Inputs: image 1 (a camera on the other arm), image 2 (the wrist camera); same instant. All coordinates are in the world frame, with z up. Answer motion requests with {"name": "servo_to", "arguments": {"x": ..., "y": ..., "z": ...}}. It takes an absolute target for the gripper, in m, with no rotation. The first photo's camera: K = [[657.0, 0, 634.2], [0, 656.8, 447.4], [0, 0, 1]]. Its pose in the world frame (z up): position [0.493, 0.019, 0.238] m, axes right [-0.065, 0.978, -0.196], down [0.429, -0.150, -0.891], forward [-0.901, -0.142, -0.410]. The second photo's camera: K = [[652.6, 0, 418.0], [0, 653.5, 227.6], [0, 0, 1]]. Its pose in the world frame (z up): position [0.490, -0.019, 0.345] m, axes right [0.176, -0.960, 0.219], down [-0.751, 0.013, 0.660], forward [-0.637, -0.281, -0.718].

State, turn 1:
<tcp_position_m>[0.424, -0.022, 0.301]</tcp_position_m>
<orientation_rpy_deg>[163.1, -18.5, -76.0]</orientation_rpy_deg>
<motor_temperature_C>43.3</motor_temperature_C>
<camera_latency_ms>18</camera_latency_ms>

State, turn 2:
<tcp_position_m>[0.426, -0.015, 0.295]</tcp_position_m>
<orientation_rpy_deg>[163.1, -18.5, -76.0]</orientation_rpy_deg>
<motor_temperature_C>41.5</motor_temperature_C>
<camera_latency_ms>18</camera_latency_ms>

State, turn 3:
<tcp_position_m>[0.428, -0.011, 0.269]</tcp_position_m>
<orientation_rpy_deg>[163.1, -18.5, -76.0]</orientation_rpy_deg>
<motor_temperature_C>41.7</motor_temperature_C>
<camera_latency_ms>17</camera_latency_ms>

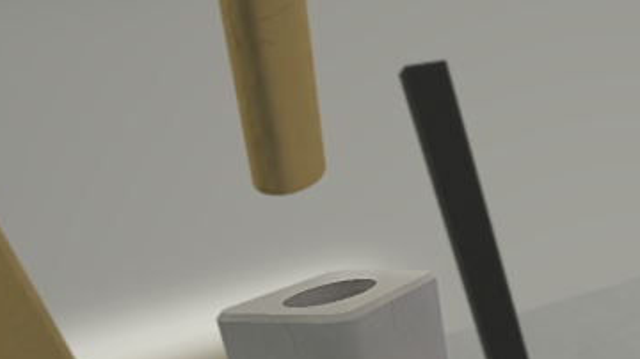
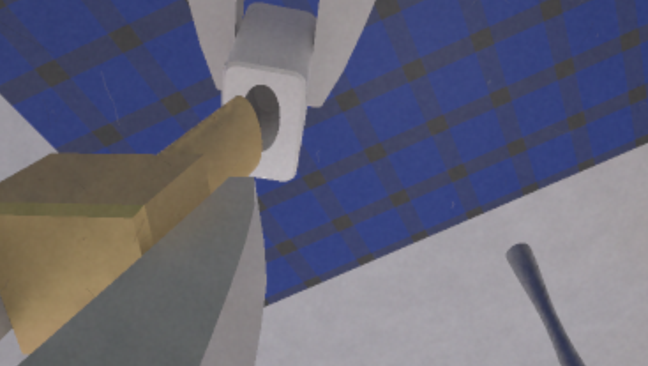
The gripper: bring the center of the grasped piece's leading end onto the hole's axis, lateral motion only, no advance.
{"name": "servo_to", "arguments": {"x": 0.423, "y": -0.012, "z": 0.269}}
